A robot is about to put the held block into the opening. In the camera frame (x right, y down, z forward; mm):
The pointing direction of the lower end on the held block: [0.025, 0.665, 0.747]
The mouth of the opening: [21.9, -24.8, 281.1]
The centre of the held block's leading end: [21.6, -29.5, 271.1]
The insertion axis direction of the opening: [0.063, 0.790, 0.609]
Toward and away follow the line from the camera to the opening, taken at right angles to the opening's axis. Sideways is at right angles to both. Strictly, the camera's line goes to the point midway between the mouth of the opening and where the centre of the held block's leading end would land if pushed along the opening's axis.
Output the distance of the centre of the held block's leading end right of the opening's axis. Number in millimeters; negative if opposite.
1

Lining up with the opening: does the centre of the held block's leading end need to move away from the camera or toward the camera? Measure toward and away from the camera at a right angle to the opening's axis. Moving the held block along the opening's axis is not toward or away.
Away

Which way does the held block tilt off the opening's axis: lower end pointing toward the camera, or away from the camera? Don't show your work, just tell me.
Away

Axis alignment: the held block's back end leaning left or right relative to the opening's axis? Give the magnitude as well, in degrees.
Right, 3°
